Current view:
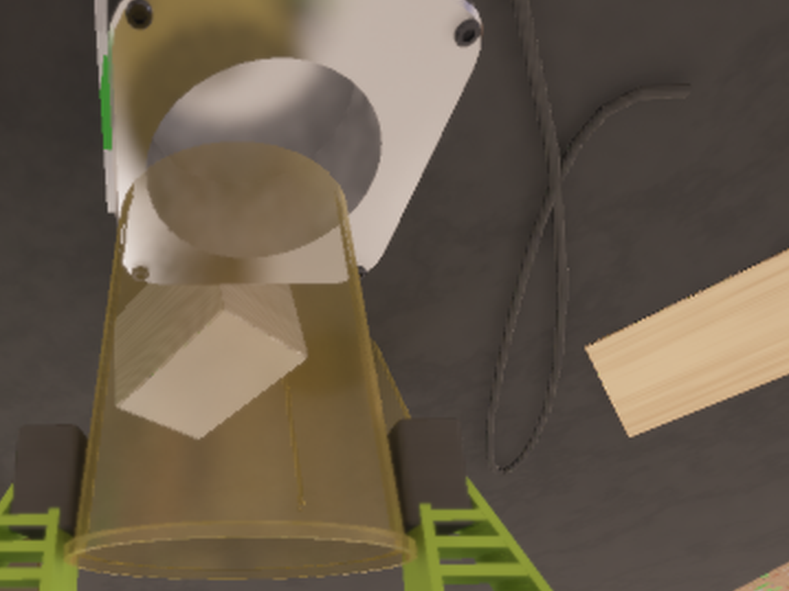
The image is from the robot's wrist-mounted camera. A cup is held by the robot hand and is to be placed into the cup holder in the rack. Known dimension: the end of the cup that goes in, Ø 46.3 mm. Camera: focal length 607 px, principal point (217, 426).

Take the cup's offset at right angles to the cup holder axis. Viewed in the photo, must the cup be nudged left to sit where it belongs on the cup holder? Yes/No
No
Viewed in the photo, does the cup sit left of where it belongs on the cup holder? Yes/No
Yes
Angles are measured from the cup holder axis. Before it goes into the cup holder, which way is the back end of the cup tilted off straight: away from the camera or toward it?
The back end is tilted 7° away from the camera.
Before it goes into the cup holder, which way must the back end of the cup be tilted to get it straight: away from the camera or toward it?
The back end must be tilted 7° toward the camera.
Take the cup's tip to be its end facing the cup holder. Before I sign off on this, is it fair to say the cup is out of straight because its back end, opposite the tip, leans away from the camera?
Yes
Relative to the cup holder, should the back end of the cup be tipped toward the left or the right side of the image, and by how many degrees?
Toward the right side, 7 degrees
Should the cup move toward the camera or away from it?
away
